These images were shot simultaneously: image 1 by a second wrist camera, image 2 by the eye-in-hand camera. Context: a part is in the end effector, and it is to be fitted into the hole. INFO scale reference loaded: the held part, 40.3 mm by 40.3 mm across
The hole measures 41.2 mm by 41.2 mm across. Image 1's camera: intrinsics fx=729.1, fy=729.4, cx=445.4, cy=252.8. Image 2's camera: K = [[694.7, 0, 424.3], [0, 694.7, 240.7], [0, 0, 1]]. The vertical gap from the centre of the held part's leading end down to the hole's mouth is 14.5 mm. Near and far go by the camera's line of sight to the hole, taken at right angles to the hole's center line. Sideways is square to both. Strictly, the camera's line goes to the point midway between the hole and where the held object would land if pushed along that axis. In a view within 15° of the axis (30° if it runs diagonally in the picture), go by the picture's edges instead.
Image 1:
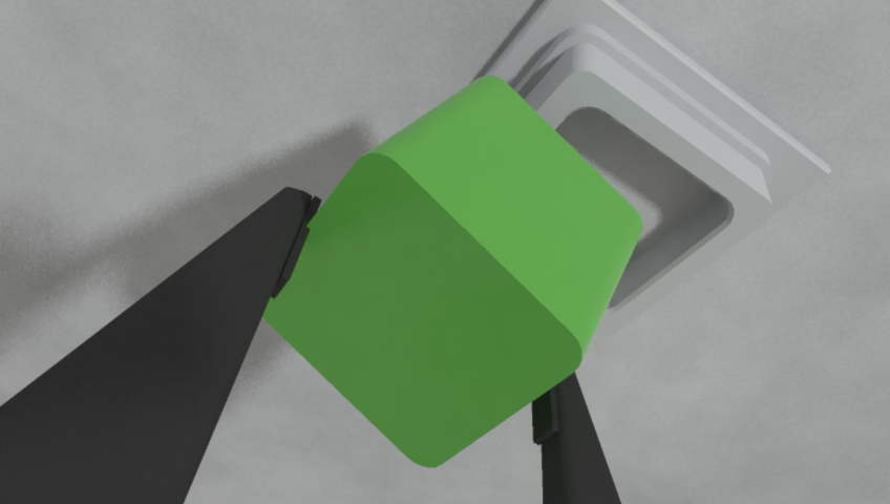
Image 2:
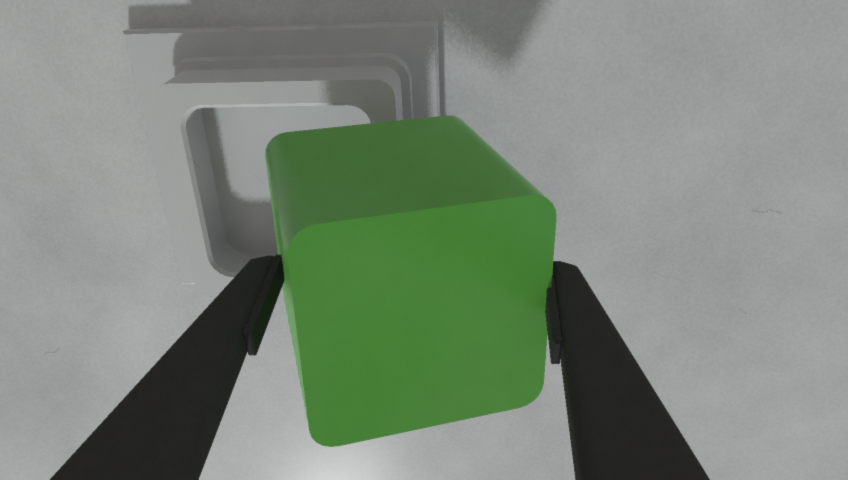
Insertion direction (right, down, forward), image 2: [0.07, -0.46, 0.88]
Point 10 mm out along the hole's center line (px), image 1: [594, 253]
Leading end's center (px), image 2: [374, 218]
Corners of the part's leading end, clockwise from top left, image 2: [262, 134], [468, 113], [466, 287], [286, 316]
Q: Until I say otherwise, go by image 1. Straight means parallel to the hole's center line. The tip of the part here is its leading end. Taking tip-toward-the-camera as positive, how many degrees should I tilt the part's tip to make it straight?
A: 12.5 degrees
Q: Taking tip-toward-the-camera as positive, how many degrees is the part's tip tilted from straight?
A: -12.5 degrees
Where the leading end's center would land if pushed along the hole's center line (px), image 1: [506, 171]
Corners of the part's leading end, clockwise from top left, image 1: [488, 64], [653, 226], [510, 340], [371, 205]
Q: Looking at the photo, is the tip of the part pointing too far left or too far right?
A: It's pointing too far right.
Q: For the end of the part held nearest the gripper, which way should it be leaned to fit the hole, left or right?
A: right
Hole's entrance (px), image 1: [594, 222]
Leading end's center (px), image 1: [500, 215]
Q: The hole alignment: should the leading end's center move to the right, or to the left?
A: Right
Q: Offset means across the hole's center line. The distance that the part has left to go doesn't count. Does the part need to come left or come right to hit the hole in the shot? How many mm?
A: Right, 18.7 mm
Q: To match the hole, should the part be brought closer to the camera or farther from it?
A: Farther
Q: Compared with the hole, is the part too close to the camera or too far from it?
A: Too close
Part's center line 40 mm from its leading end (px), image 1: [405, 324]
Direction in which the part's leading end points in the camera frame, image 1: [0.41, -0.44, 0.80]
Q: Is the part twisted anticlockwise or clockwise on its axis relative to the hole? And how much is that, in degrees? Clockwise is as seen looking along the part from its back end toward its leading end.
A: Clockwise, 1.2°
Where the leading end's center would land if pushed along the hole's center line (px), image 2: [383, 190]
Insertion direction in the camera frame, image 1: [0.14, -0.65, 0.74]
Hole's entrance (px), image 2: [286, 196]
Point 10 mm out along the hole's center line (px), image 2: [274, 215]
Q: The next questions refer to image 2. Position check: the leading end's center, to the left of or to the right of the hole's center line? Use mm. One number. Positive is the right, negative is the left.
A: +19.0
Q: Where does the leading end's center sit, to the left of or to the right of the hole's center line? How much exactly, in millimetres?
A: Right, 19.0 mm
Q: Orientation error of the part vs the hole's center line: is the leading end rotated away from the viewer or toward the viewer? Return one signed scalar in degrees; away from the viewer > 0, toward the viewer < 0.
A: +9.4
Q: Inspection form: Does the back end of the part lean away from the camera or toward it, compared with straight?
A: The back end leans 9.4° toward the camera.
